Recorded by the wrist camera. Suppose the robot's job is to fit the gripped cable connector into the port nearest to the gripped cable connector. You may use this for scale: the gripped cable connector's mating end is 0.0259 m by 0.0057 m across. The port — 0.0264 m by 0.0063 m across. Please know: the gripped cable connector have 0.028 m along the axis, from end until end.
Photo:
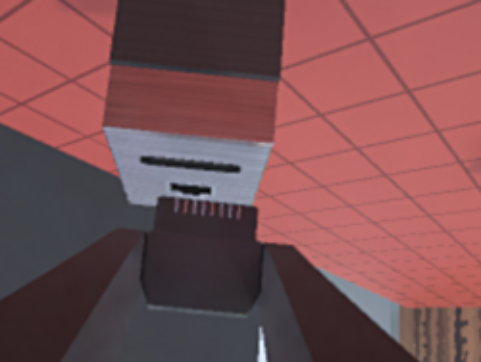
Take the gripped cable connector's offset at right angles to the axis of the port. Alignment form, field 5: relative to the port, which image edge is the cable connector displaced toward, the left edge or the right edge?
Right edge
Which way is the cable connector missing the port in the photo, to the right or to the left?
It's missing it to the right.
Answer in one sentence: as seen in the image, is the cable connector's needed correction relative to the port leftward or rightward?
Its needed correction is leftward.
